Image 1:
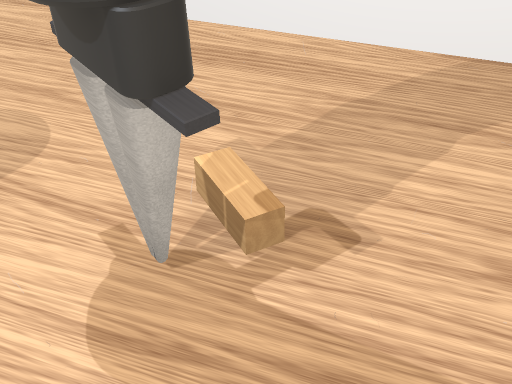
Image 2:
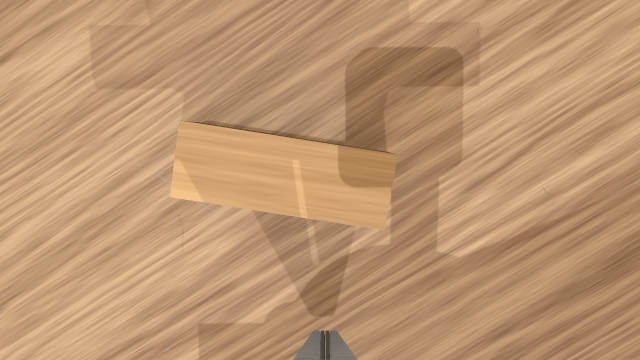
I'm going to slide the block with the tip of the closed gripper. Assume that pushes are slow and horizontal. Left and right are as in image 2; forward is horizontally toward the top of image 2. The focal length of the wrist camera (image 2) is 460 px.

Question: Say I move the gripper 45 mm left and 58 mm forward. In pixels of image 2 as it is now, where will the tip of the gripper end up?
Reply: (185, 163)

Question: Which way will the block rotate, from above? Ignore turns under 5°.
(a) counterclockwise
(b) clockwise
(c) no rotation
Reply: b
